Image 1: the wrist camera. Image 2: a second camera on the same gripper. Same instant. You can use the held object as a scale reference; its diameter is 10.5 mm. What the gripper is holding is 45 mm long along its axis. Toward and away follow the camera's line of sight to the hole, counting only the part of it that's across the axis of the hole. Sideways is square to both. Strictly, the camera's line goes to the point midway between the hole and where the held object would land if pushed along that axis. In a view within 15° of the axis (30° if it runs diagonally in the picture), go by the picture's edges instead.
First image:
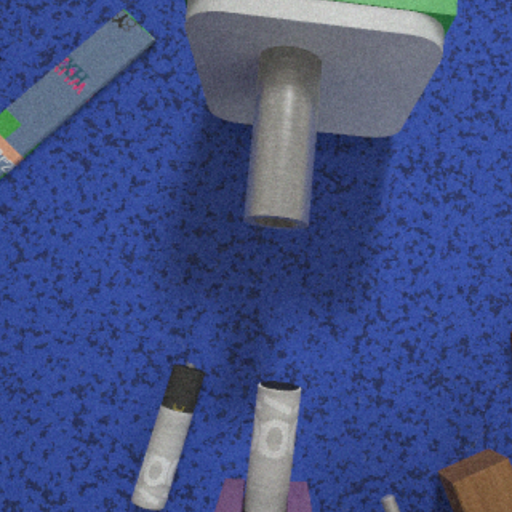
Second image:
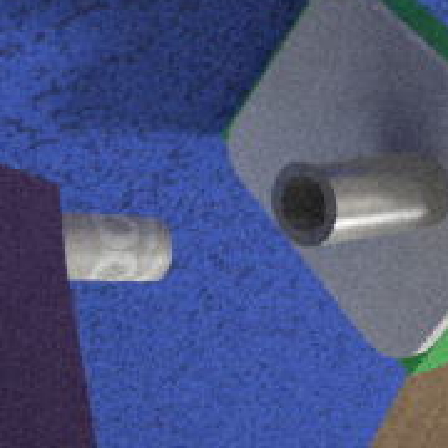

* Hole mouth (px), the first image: (276, 222)
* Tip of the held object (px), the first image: (280, 385)
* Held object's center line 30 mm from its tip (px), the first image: (265, 507)
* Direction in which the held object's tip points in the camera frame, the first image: [0.12, -0.99, -0.02]
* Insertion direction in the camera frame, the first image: [0.08, -0.99, 0.12]
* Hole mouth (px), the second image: (303, 203)
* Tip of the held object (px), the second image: (154, 248)
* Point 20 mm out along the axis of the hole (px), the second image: (237, 212)
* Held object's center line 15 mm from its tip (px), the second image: (85, 245)
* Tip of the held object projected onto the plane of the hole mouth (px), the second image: (297, 227)
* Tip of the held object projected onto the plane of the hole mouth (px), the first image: (294, 222)

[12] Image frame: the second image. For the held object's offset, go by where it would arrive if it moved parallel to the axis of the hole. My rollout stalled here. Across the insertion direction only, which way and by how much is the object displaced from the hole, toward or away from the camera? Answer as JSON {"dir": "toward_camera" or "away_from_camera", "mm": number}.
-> {"dir": "away_from_camera", "mm": 2.5}

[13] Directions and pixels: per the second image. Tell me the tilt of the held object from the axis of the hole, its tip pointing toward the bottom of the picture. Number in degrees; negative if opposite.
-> 8

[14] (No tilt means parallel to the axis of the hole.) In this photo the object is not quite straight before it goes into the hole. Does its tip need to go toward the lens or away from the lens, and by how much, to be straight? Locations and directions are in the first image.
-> Away from the lens, 8°

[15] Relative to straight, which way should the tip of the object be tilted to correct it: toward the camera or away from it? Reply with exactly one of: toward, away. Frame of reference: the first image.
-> away
